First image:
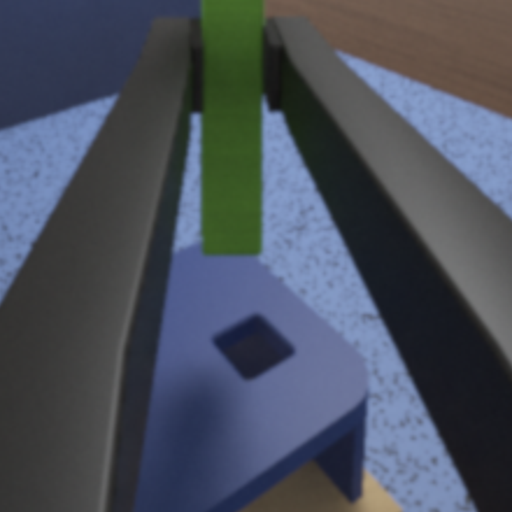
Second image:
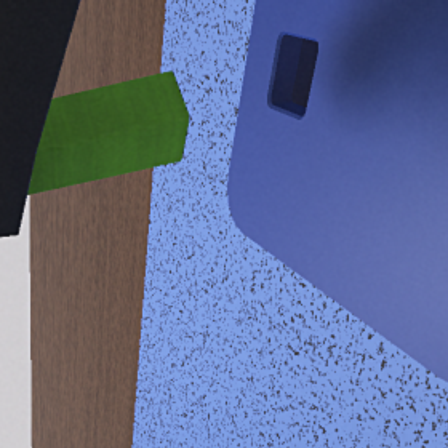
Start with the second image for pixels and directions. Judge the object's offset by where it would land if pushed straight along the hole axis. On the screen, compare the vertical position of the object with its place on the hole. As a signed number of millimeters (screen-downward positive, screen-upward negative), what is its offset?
+4.9 mm
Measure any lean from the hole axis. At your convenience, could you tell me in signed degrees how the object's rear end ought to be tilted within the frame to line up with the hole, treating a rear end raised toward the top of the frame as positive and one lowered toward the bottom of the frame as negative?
+7°
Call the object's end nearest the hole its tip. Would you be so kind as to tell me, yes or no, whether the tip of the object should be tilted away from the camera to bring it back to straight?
Yes
